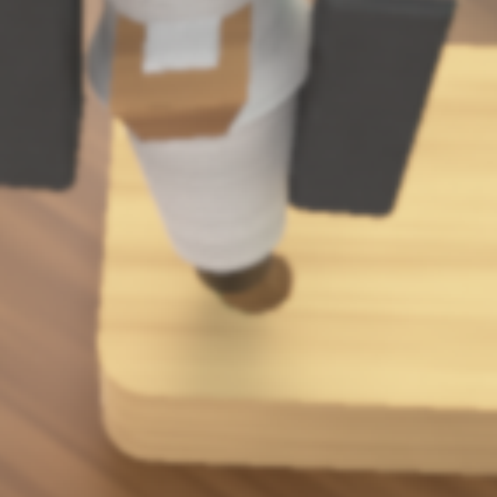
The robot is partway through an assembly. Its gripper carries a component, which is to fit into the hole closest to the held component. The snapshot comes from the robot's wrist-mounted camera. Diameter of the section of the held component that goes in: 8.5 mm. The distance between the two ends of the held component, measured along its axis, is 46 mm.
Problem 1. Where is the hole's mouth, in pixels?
(254, 279)

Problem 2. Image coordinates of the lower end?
(233, 265)

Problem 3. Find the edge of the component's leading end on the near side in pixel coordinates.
(230, 294)

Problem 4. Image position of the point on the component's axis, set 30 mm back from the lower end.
(200, 48)

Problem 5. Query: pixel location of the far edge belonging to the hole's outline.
(256, 246)

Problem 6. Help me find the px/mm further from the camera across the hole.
7.6

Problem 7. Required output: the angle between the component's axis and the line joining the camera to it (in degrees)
40.8 deg

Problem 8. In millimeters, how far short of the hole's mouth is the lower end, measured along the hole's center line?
3.6 mm

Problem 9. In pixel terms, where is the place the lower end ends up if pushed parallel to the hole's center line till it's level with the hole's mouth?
(231, 283)

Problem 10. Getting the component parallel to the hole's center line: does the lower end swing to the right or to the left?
left

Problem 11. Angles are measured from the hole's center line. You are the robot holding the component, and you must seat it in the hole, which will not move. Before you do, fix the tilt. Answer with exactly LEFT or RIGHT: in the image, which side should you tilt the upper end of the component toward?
RIGHT

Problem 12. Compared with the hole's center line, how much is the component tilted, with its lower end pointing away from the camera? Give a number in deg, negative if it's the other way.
-5.0
